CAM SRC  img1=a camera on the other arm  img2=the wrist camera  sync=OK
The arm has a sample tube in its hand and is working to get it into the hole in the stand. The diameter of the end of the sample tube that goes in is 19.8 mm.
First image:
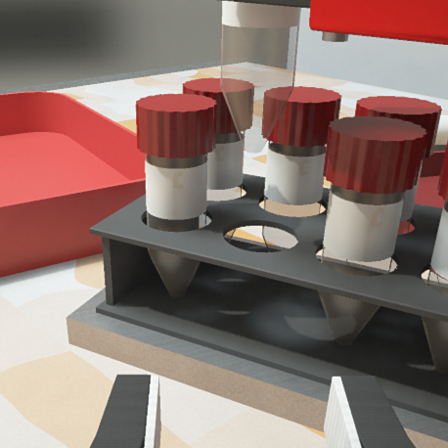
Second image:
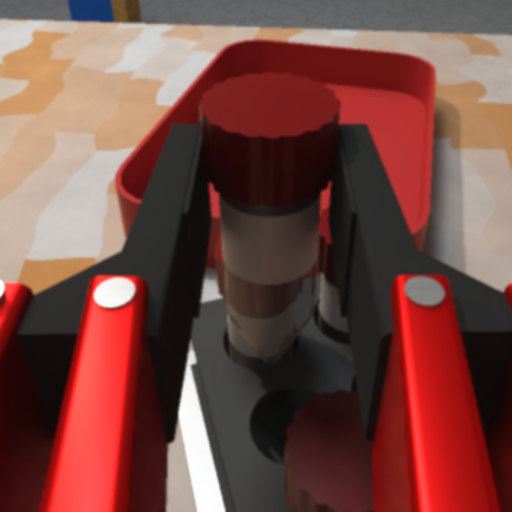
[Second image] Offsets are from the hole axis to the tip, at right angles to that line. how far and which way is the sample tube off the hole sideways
6 mm left
